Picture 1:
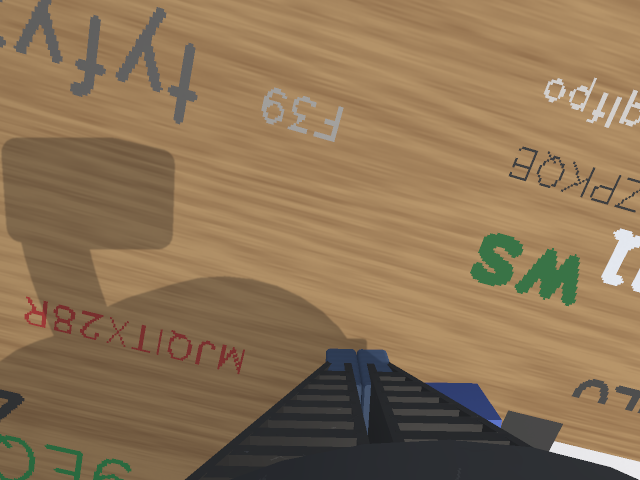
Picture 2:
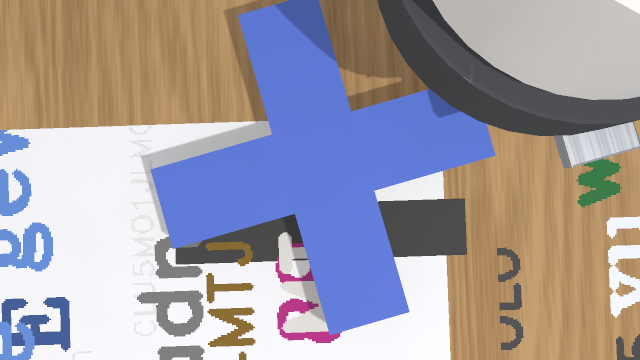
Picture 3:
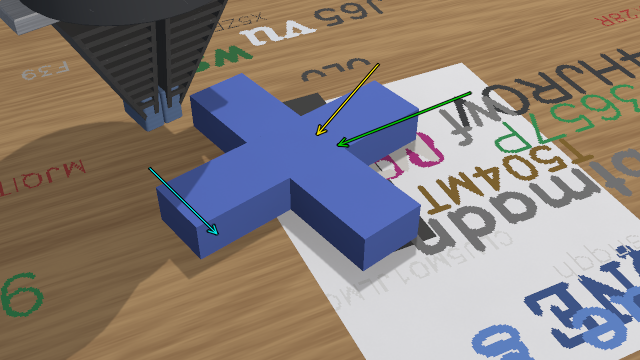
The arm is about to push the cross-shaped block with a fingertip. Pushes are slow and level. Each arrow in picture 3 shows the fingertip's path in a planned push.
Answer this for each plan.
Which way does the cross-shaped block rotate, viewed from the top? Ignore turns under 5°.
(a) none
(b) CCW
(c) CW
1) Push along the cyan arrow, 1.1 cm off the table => b
